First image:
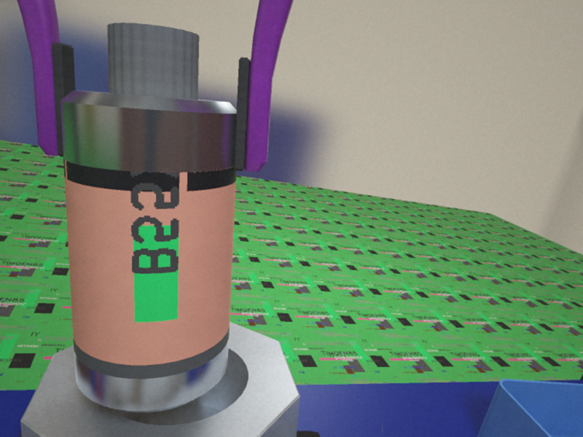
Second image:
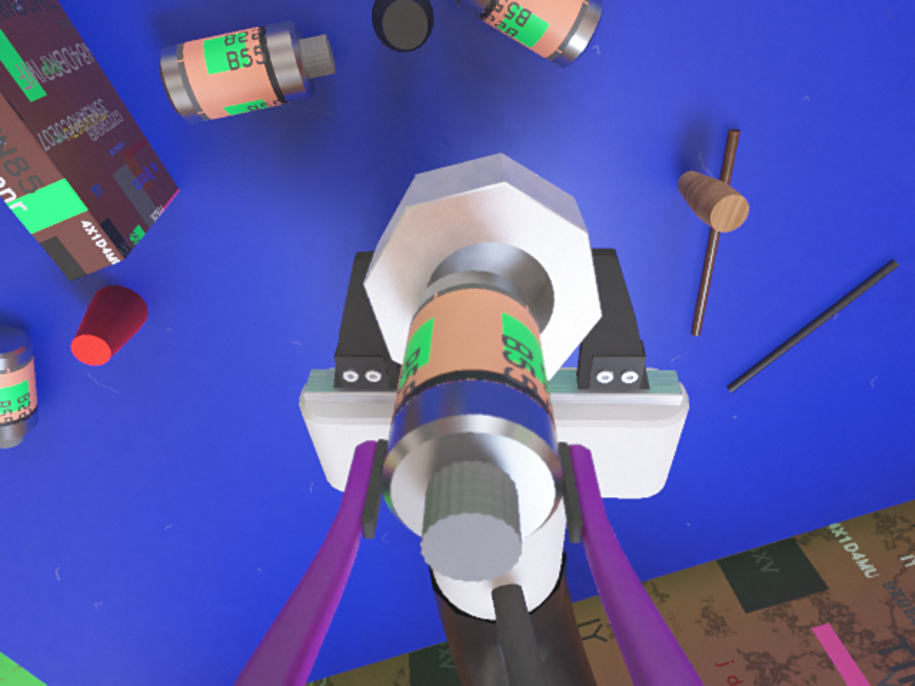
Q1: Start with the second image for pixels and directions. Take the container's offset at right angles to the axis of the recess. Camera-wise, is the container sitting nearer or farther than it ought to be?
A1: farther

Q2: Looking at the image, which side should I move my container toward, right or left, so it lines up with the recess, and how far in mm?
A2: Right, 4 mm
